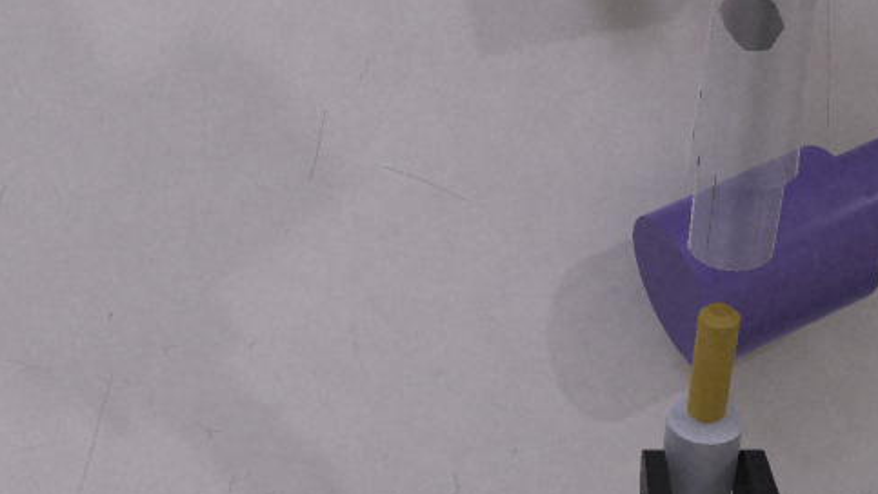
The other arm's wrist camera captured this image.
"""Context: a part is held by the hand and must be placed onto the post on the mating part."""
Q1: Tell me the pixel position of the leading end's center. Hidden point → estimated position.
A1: (730, 249)

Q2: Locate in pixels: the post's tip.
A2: (720, 309)

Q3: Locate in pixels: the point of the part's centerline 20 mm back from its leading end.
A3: (749, 112)

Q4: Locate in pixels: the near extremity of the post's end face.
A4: (719, 316)

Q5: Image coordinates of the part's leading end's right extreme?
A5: (772, 254)

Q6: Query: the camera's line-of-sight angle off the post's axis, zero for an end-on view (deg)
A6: 56

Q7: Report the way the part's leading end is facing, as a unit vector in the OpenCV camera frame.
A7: [-0.02, 0.79, 0.61]

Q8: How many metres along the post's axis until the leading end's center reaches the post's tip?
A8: 0.0100 m

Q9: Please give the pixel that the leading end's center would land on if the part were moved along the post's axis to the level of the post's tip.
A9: (721, 309)

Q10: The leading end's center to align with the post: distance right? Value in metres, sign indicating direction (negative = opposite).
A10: -0.0002

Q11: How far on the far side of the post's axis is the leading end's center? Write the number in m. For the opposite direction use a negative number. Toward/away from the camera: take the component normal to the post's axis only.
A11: 0.0001

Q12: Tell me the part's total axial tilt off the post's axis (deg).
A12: 0
